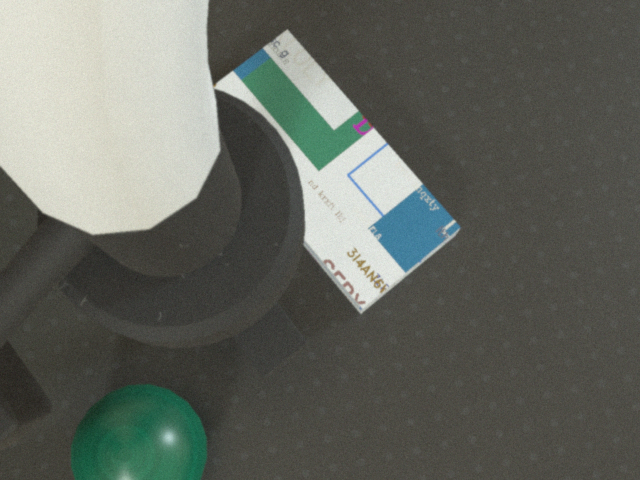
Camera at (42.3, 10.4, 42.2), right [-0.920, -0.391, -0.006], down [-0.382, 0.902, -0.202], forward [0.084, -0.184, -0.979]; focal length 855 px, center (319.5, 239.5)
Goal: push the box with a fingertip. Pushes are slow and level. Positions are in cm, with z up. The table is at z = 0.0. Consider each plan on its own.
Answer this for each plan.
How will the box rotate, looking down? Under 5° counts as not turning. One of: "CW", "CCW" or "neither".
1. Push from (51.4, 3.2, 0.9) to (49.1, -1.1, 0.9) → CW
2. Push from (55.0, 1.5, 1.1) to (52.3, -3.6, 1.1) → CW
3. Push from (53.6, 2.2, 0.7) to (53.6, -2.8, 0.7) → CW
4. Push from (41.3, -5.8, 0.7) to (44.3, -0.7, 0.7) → CW
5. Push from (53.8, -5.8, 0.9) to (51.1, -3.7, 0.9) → neither
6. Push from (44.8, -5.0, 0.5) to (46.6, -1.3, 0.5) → neither
